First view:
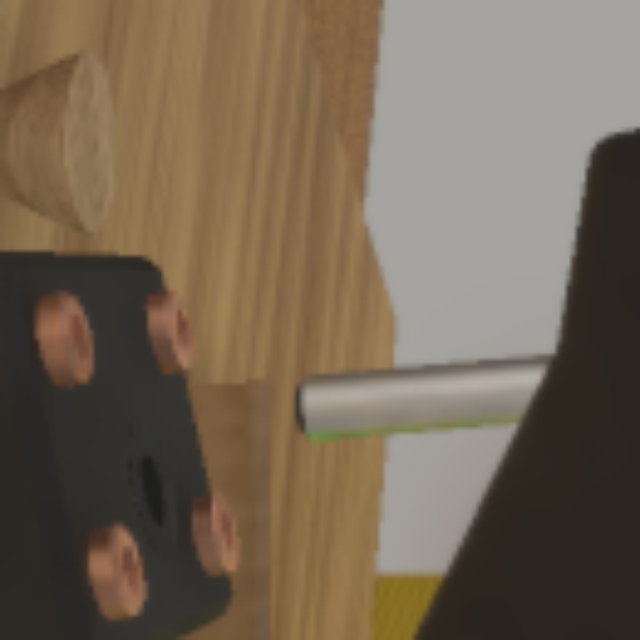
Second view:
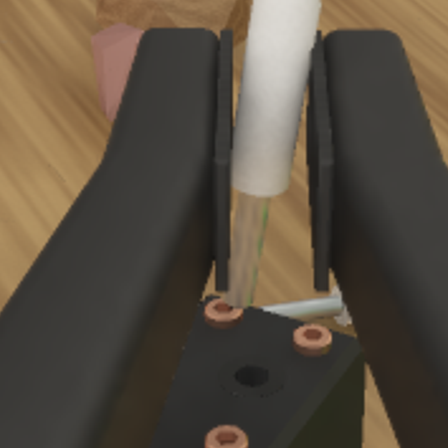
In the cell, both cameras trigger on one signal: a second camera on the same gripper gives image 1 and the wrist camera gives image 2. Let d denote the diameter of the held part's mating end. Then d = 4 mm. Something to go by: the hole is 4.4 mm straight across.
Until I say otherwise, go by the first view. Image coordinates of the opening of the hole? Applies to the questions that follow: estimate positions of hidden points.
[152, 489]
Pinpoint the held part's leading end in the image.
[299, 409]
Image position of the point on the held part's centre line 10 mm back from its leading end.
[464, 395]
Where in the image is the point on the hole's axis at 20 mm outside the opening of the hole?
[475, 416]
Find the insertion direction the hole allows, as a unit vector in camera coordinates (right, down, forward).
[-0.97, 0.22, 0.04]
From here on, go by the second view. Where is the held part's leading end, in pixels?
[237, 302]
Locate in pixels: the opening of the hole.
[252, 376]
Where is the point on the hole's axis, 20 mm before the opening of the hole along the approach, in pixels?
[253, 238]
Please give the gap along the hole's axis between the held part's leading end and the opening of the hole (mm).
10 mm
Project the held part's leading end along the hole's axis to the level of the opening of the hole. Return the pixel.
[236, 366]
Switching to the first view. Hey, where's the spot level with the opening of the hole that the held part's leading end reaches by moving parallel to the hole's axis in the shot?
[146, 444]
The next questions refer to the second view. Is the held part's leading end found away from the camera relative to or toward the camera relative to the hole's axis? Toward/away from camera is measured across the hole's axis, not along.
Away
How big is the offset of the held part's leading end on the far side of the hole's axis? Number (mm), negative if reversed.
+2
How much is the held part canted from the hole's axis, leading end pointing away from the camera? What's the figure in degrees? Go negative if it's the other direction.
+2
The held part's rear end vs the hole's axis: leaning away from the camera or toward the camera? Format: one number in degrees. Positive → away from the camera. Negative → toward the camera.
-2
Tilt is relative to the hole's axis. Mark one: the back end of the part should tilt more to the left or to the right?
left
